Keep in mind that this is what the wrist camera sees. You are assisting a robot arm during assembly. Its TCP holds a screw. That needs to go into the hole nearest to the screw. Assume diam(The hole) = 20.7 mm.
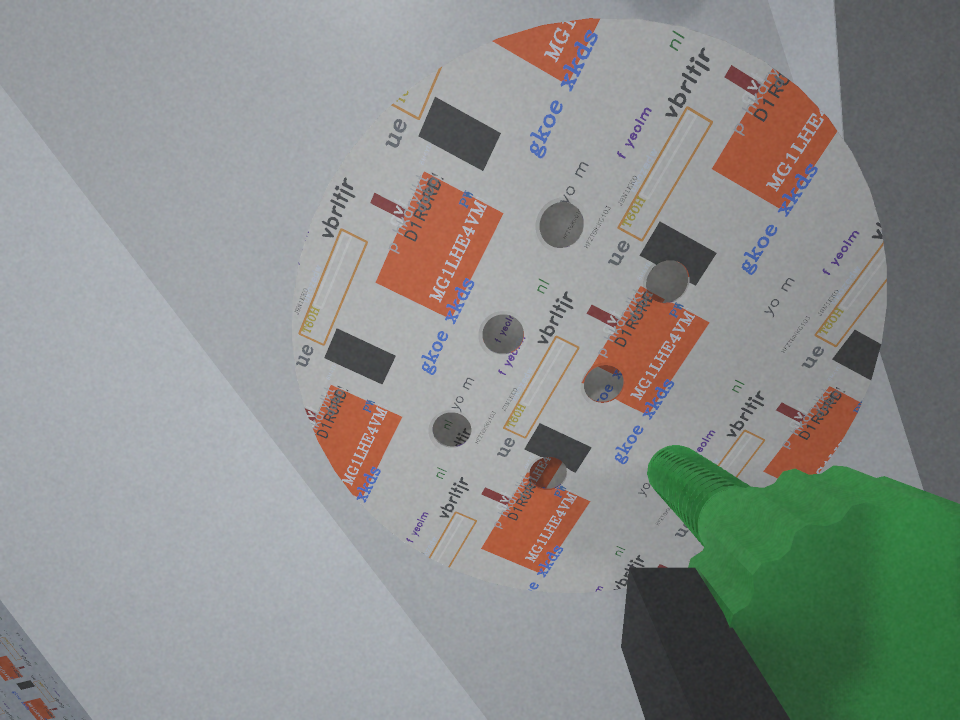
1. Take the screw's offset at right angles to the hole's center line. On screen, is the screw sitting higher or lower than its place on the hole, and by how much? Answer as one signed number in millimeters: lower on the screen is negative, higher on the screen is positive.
-1.5 mm

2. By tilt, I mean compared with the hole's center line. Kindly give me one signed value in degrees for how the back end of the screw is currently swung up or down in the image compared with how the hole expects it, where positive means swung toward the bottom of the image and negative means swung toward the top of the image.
-16°

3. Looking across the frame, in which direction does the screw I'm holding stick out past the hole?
To the right.

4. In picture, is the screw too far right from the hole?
Yes

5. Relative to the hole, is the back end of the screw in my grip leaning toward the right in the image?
No

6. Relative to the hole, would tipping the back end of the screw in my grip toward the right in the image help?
Yes

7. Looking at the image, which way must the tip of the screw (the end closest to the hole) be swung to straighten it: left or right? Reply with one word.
left
